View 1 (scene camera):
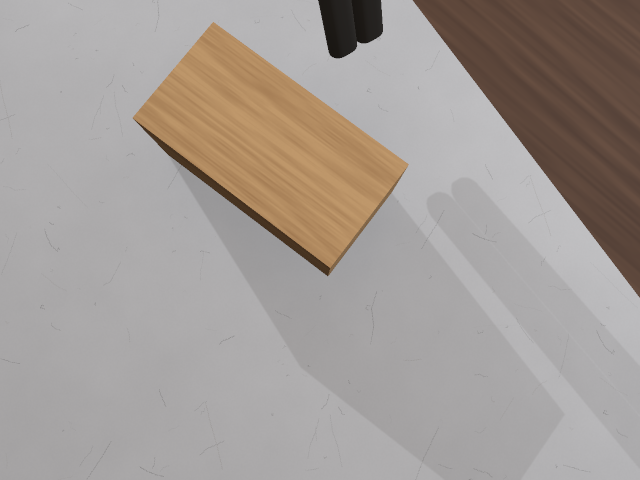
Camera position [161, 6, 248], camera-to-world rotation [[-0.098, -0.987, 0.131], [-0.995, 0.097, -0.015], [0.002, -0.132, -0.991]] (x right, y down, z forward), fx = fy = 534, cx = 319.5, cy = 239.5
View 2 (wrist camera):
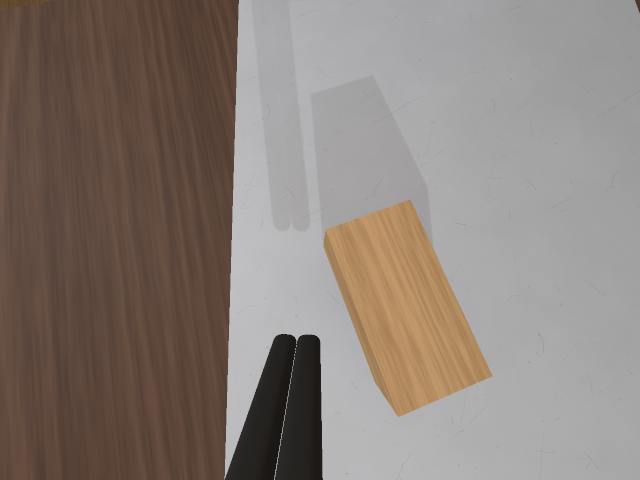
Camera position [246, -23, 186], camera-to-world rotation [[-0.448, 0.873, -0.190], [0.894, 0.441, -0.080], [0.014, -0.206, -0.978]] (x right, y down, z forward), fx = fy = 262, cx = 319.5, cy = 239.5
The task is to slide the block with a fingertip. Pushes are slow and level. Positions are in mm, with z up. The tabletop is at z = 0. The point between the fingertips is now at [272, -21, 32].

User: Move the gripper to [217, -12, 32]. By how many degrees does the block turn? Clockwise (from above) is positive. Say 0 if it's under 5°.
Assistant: 26

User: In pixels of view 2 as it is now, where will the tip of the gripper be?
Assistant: [354, 258]

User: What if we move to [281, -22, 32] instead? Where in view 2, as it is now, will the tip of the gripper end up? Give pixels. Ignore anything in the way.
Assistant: [287, 354]

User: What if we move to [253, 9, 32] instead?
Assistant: [360, 334]

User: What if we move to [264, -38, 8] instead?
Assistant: [282, 309]

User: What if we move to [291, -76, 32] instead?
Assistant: [194, 325]
